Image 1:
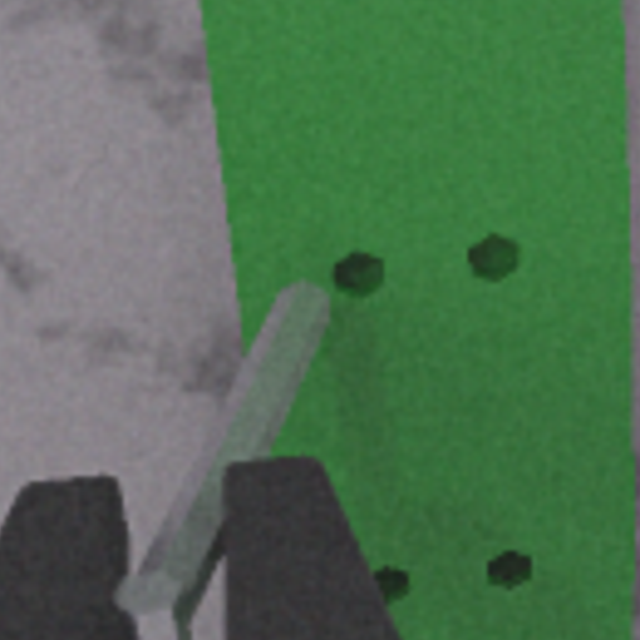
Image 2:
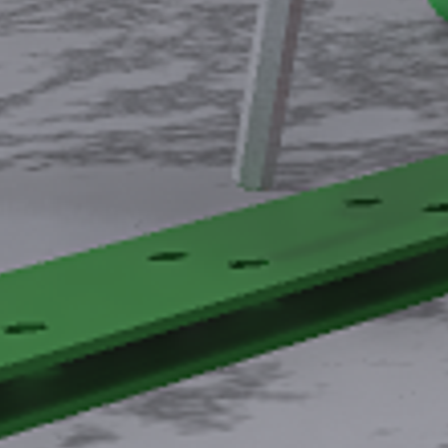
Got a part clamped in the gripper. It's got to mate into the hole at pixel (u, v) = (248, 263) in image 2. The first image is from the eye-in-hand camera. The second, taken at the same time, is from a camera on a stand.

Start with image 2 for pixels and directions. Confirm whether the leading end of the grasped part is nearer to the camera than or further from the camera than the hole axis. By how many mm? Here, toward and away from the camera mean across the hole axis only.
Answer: 6.7 mm nearer

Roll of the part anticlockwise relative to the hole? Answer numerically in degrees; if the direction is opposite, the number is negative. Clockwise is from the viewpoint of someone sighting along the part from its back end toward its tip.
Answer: 0.5

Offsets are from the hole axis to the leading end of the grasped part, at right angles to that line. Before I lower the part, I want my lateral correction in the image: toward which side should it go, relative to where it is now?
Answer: The left.

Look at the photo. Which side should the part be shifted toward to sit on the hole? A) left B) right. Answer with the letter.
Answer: A

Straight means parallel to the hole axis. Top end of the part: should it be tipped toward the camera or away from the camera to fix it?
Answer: away

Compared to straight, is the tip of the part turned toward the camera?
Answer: No

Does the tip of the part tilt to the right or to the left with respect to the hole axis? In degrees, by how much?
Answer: 13.0 degrees left
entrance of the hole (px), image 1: (358, 275)
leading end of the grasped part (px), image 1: (306, 301)
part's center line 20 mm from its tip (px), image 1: (246, 426)
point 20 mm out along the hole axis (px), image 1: (376, 386)
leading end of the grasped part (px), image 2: (252, 184)
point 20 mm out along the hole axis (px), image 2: (235, 101)
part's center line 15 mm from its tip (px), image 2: (271, 65)
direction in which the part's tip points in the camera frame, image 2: [-0.18, 0.84, 0.51]
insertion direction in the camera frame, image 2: [0.06, 0.94, 0.35]
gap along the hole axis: 10.9 mm
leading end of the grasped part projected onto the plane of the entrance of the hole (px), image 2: (259, 273)
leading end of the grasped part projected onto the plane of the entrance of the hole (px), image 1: (300, 244)
